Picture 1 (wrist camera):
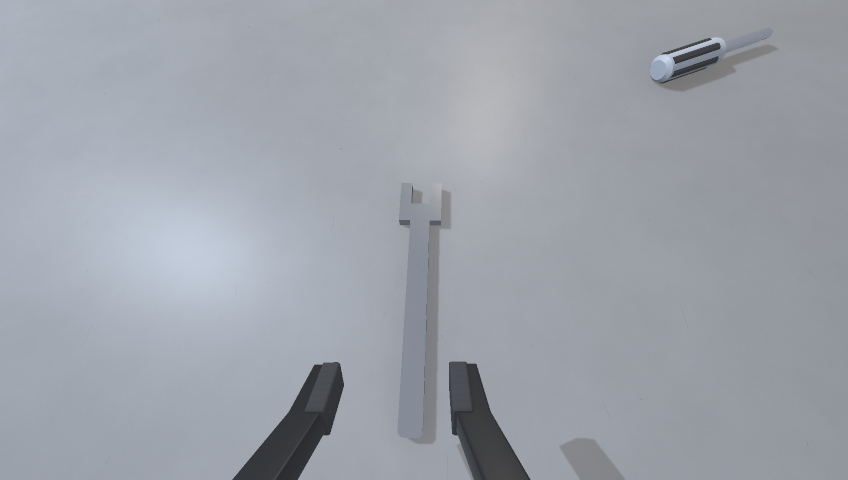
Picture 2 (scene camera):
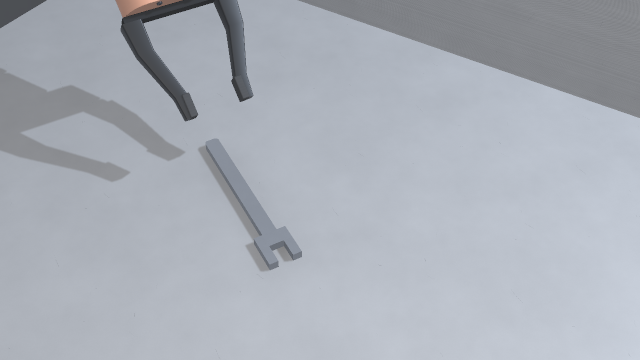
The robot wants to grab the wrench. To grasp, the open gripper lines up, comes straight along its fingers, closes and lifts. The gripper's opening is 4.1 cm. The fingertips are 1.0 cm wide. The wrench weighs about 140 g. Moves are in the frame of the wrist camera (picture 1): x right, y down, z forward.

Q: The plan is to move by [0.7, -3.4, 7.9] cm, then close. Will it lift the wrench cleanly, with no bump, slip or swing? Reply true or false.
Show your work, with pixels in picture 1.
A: Open fingertips: [384, 268] and [449, 267]
Their height above the table: 0.8 cm
Way in: clear.
The fingers overlap it by 0.5 cm from their tips.
Width at the pads: 1.3 cm
Once gripped, the pads press on it head-on.
Weight: about 140 g
Center of mass: [417, 280]
The pads can hold that.
Answer: true

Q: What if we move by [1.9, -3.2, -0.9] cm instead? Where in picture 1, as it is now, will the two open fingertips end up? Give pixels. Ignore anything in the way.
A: [390, 294] and [505, 293]

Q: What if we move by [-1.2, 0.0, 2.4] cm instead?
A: [329, 352] and [418, 351]

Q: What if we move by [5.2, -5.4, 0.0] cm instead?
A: [477, 233] and [584, 231]

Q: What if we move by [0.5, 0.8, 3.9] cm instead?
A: [372, 357] and [452, 356]

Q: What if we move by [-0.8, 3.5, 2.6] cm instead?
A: [340, 426] and [428, 426]

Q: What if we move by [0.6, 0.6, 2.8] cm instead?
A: [369, 361] and [456, 361]

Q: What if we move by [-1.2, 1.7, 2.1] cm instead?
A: [327, 391] and [418, 391]
